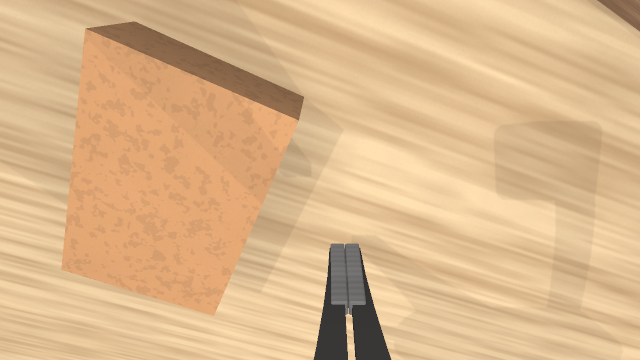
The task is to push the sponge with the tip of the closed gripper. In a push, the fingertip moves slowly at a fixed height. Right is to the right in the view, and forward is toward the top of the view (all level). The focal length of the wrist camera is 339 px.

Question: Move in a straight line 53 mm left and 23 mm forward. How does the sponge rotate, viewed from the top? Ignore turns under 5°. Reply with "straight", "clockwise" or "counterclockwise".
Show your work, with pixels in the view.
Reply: The push goes from (344, 249) to (221, 205).
In the view, it goes mostly left.
The center of mass is at (178, 186). Projected to the push's height, it's at (175, 190).
The push's line passes through the center of mass.
Pushing left, through the center of mass, slides it with almost no turn.
Answer: straight

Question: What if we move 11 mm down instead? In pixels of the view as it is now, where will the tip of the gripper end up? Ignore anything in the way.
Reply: (343, 233)
